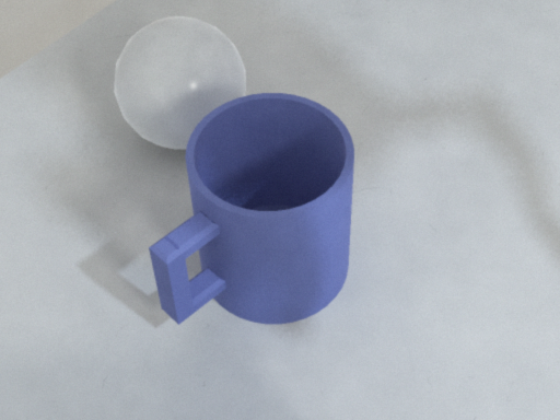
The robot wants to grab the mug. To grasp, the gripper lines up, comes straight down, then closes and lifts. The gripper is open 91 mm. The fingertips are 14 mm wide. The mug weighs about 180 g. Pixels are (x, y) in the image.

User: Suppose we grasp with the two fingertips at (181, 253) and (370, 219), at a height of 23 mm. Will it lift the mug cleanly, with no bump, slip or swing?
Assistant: Yes
